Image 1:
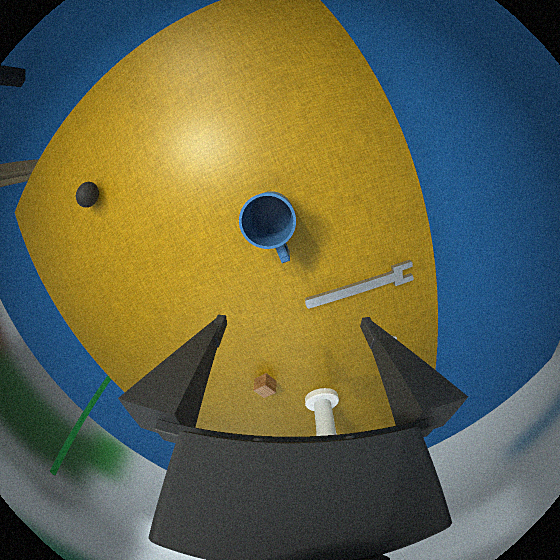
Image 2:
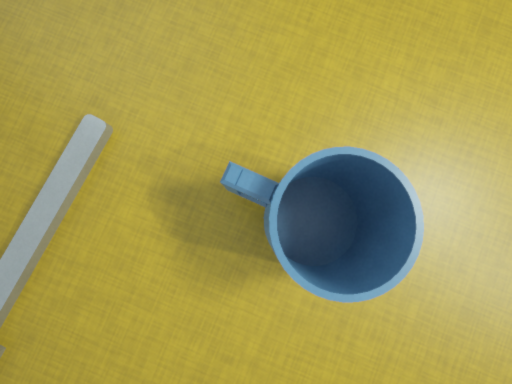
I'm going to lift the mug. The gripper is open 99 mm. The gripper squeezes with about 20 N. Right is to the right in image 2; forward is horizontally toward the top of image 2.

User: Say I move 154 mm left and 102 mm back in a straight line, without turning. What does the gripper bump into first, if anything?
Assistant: Nothing
